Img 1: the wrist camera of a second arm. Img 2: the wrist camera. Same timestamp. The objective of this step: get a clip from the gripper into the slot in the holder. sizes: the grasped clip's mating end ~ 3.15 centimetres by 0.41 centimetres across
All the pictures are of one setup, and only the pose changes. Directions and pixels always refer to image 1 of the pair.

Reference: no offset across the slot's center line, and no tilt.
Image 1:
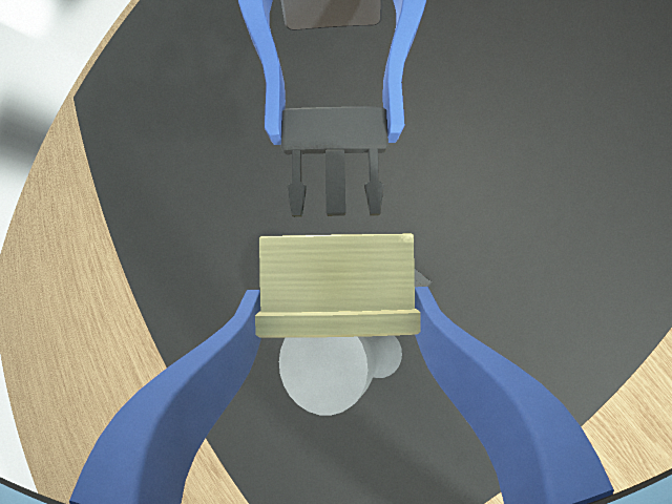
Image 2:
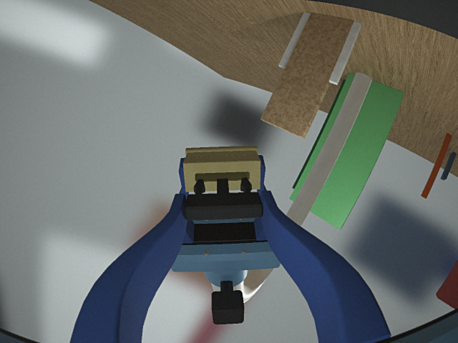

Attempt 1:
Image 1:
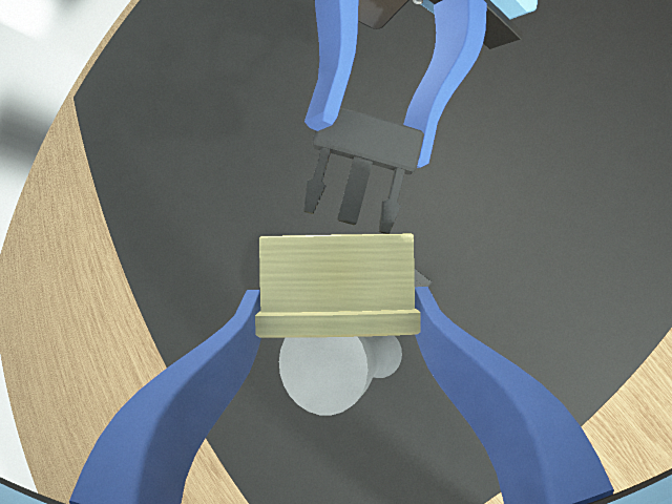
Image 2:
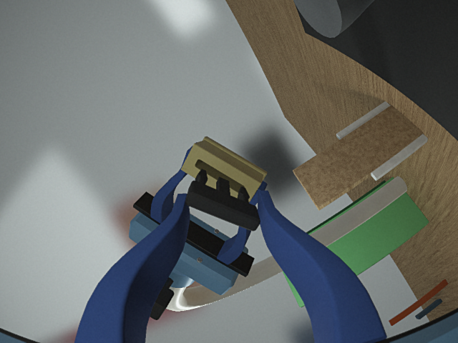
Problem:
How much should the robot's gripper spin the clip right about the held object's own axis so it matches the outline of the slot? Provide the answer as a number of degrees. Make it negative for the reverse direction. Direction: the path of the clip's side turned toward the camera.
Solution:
-2
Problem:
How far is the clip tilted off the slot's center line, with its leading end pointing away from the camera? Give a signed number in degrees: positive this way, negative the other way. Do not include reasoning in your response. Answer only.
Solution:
1
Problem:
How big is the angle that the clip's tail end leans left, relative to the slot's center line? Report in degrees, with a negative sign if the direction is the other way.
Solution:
-16
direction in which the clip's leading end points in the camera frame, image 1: [-0.25, 0.97, -0.02]

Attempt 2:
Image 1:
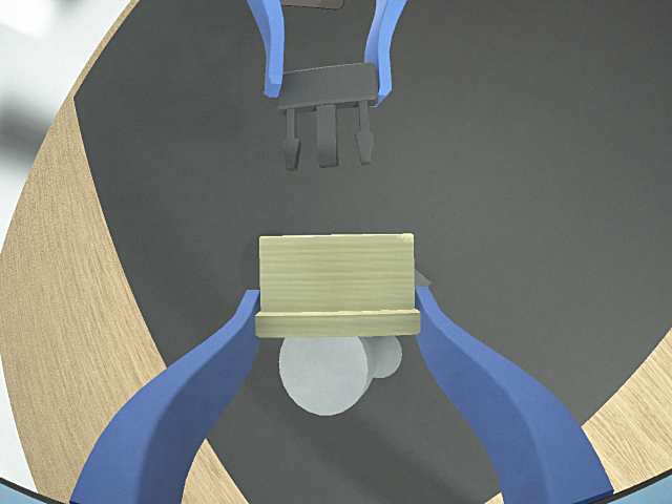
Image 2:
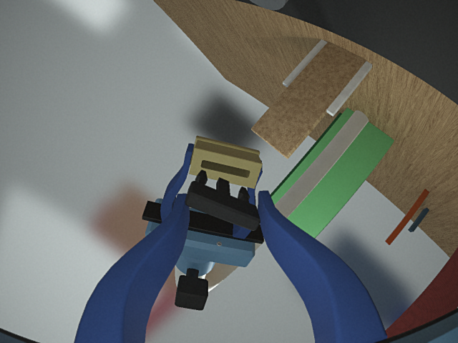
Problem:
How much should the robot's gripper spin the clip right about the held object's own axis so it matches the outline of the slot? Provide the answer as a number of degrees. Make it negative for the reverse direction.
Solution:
11
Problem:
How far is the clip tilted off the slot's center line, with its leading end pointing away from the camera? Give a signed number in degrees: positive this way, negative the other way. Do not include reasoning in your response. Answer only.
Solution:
0
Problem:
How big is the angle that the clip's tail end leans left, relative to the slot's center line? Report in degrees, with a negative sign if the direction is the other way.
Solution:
0
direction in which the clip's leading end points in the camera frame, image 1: [0.03, 1.00, -0.04]

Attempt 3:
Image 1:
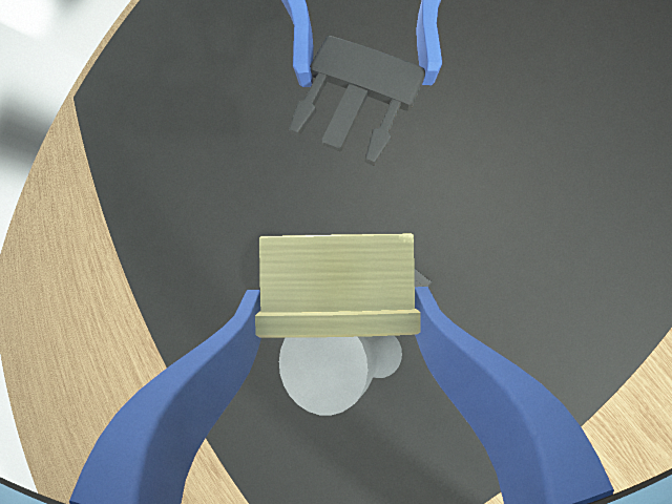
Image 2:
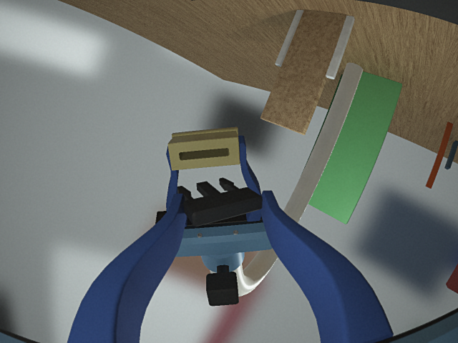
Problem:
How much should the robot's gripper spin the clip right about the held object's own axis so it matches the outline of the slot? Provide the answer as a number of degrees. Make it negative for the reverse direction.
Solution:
3
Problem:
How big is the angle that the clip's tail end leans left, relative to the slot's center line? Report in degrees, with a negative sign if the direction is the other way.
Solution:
-25
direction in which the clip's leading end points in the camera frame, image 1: [-0.40, 0.92, -0.03]

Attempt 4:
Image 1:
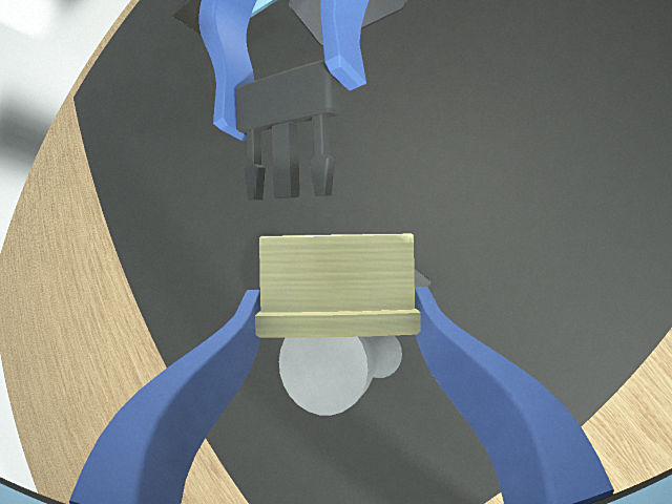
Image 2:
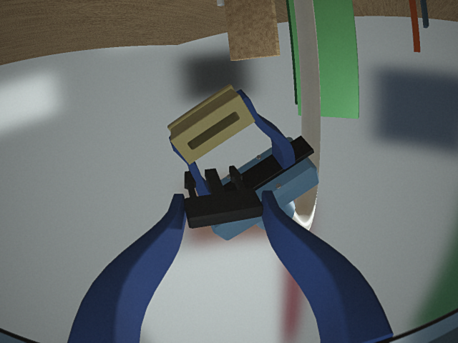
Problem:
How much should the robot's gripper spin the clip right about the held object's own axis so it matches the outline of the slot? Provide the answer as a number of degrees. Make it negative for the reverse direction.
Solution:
32
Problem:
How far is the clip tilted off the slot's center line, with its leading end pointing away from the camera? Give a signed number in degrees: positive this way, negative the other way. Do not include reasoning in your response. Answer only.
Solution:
10
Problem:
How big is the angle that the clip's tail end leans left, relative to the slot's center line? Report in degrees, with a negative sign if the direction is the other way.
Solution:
2
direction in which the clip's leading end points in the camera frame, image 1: [0.03, 0.99, 0.15]

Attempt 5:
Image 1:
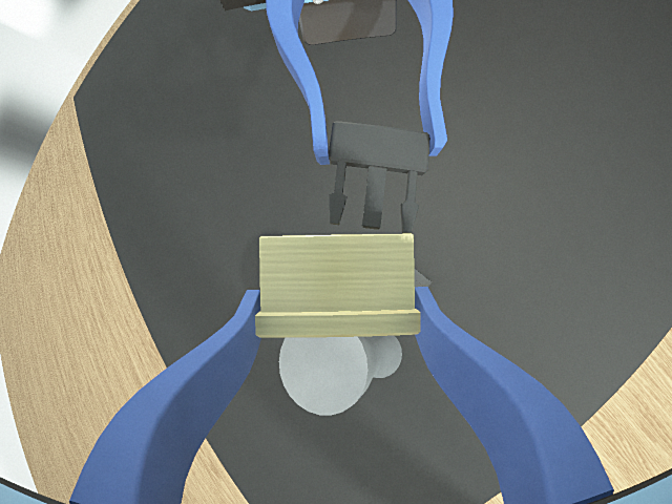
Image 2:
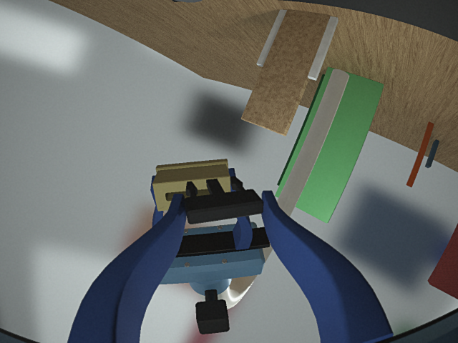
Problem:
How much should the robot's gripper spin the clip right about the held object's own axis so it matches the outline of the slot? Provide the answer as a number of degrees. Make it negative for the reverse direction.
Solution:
2
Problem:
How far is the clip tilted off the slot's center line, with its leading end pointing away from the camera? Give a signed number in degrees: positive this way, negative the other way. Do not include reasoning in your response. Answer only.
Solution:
0
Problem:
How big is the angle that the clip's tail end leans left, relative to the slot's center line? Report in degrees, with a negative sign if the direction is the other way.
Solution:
-8
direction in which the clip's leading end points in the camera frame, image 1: [-0.12, 0.99, -0.02]
